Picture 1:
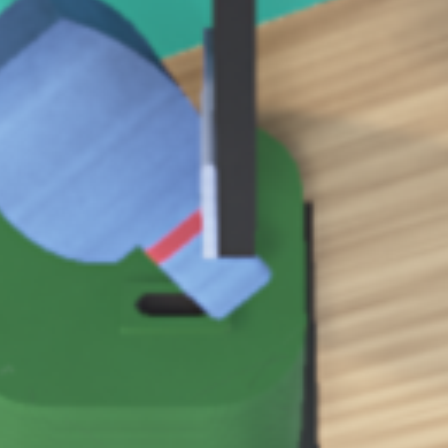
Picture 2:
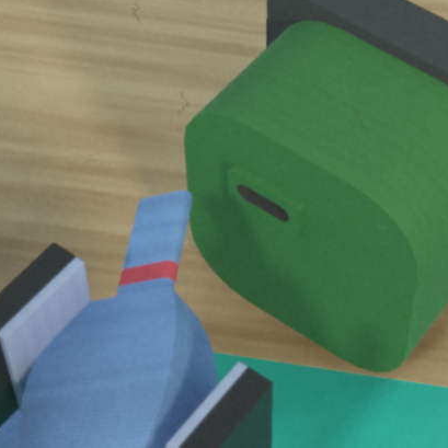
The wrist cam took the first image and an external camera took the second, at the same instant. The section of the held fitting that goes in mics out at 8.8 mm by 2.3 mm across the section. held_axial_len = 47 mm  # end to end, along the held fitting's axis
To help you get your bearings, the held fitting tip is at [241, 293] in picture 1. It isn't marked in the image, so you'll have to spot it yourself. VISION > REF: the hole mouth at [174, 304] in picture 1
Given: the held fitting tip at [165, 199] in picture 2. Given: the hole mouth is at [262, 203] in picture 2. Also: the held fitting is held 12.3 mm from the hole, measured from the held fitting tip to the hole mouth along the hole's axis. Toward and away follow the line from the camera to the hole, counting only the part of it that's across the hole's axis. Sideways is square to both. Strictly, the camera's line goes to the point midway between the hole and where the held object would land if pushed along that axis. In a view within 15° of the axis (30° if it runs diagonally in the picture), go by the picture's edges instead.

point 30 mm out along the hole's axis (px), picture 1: [165, 144]
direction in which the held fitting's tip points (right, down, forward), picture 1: [0.49, 0.49, 0.72]
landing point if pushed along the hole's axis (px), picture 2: [218, 147]
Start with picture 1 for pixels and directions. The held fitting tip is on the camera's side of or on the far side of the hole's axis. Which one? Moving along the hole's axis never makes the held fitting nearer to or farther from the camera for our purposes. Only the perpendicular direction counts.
camera's side
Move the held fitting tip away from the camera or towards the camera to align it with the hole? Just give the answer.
away
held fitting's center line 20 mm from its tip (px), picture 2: [140, 313]
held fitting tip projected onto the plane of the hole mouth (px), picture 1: [241, 353]
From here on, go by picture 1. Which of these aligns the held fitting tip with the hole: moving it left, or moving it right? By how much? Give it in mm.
8.1 mm left
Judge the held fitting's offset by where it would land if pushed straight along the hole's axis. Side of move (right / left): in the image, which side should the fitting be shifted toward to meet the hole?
Left
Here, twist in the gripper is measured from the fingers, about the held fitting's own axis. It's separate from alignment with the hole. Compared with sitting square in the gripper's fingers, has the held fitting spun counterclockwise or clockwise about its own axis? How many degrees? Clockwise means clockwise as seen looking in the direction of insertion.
26 degrees counterclockwise
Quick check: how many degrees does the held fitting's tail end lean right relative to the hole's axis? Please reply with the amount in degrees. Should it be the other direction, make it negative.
-30
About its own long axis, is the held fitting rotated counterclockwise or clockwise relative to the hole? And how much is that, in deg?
26 degrees counterclockwise
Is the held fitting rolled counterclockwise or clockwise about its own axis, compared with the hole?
counterclockwise
